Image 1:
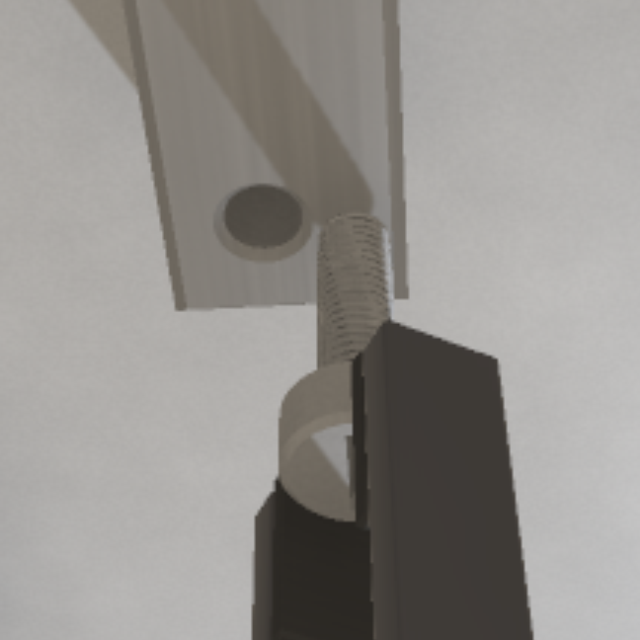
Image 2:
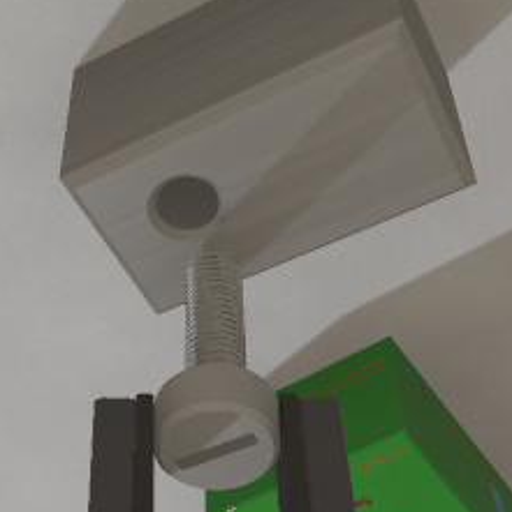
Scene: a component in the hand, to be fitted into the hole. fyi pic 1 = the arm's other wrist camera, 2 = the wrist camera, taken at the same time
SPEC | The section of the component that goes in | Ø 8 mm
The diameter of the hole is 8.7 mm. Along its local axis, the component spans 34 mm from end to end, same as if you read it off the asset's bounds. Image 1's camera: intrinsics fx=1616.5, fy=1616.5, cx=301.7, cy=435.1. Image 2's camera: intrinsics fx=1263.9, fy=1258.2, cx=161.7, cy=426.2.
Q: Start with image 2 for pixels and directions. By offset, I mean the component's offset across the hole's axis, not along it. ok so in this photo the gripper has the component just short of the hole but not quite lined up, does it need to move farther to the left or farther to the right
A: farther to the left
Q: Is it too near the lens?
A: No
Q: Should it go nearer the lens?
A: Yes
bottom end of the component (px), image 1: (353, 239)
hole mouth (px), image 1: (262, 223)
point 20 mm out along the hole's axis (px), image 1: (258, 349)
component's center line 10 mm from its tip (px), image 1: (355, 300)
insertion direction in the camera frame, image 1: [0.01, -0.72, 0.69]
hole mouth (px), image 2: (187, 208)
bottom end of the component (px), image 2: (214, 272)
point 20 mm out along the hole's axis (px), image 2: (186, 303)
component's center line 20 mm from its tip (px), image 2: (215, 369)
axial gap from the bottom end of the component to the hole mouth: 2 mm
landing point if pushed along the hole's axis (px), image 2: (213, 263)
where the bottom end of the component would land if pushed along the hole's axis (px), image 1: (353, 226)
